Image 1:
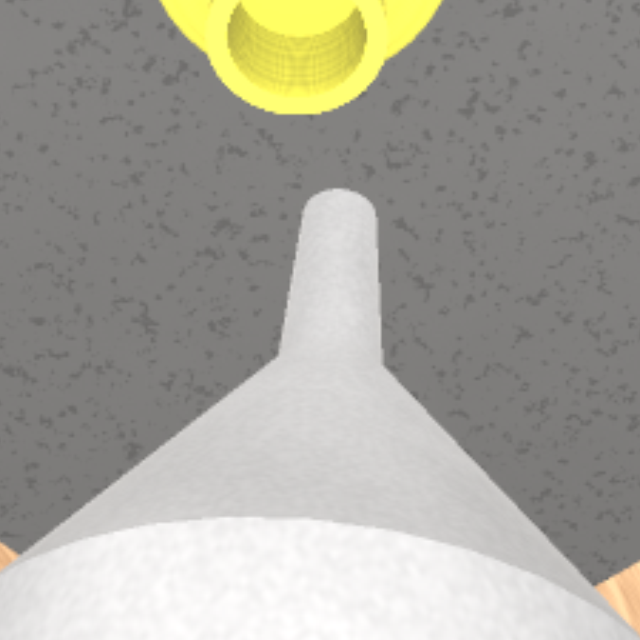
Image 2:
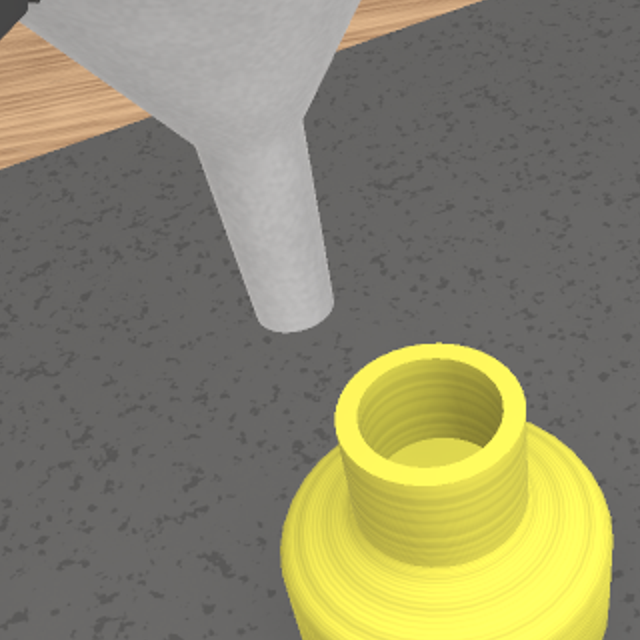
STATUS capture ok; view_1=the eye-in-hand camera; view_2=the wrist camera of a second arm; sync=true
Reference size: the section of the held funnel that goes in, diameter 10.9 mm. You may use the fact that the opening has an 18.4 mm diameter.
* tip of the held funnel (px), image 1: [339, 217]
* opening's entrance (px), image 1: [296, 38]
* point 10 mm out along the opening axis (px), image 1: [294, 80]
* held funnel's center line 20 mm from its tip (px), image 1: [330, 353]
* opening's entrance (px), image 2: [429, 410]
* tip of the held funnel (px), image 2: [295, 307]
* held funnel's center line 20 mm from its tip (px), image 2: [253, 150]
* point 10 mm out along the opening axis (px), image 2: [423, 354]
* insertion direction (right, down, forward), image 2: [0.09, 0.68, 0.73]
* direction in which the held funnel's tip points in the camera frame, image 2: [0.13, 0.73, 0.67]
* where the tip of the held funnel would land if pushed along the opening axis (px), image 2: [322, 428]
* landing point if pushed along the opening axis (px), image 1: [337, 117]
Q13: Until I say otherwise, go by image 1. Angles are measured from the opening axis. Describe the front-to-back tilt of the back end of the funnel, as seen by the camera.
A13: Leaning away from the camera
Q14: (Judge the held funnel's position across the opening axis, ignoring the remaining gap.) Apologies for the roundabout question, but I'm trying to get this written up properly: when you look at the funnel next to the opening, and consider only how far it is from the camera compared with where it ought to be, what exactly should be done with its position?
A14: Move it closer to the camera
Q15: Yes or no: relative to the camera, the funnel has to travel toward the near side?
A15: Yes
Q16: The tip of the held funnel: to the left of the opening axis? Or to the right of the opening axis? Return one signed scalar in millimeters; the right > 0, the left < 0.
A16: 6
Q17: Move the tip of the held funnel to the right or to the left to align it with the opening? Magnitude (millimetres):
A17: left, 6 mm
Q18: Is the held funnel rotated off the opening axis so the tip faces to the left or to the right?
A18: right
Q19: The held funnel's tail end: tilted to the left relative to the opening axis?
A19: yes
